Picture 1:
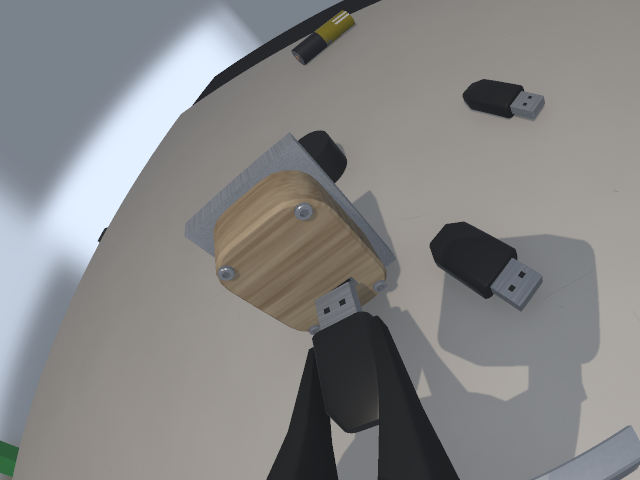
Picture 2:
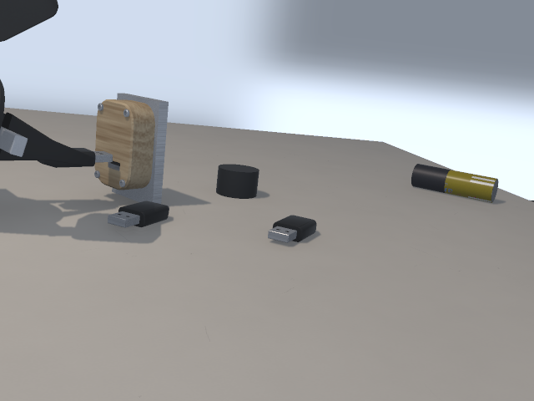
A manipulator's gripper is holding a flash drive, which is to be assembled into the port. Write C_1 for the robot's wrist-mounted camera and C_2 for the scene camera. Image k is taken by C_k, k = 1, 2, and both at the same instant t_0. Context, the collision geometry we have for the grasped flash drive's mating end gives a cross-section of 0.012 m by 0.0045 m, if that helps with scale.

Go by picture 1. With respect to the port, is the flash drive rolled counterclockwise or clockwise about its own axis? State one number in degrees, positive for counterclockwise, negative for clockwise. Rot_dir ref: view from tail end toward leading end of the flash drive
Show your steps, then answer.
Across its leading end, its midline runs from [318, 302] to [351, 284]
Matched to the port, that would run from [318, 302] to [352, 284]
So it's rolled about 0°
Answer: 0
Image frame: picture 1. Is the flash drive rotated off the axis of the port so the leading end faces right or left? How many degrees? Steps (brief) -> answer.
Leading end at [334, 293]
30 mm back along its center line: [358, 387]
If it were straight, that would be at [371, 380]
The difference has a component of 15.0 px left
At about 4.08 px/mm, that's 15.0 / 4.08 = 3.7 mm
Its tail end leans asin(3.7 / 30) = 7° that way, so its leading end points right
Answer: Right, 7°
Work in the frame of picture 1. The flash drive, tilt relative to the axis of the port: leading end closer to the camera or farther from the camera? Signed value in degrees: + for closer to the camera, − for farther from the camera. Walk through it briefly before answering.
If it were straight, the flash drive would be seen about 51° from end-on
It's seen about 54° from end-on
Its tail end leans 54 - 51 = 3° farther from the camera, so its leading end points closer to the camera
Answer: 3
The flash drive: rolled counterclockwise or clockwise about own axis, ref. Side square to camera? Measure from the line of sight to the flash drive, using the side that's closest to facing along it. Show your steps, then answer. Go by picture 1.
Across its leading end, its midline runs from [318, 302] to [351, 284]
Square to the camera, that would run from [315, 298] to [354, 288]
So it's rolled about 25° counterclockwise
Answer: Counterclockwise
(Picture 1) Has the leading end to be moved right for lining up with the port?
Yes
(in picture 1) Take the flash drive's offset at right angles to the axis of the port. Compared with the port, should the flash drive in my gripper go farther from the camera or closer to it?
It should go farther from the camera.
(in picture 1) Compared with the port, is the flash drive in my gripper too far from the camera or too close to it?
It's too close to the camera.
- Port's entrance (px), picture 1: [339, 291]
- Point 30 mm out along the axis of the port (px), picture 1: [374, 371]
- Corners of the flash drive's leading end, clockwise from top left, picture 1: [314, 299], [348, 280], [355, 287], [322, 305]
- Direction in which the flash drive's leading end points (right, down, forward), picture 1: [-0.17, -0.69, 0.71]
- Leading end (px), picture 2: [108, 156]
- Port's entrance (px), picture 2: [113, 165]
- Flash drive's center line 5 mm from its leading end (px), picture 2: [100, 156]
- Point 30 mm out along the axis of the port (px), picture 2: [68, 167]
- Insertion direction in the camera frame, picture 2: [0.67, -0.09, 0.74]
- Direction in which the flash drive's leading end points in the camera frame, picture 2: [0.76, -0.07, 0.65]
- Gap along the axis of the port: 4.5 mm
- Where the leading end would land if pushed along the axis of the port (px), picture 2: [114, 156]
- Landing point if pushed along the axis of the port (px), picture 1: [330, 283]
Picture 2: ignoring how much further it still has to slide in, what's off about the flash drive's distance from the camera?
it's too close
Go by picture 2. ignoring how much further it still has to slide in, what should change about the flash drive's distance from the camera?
make it farther
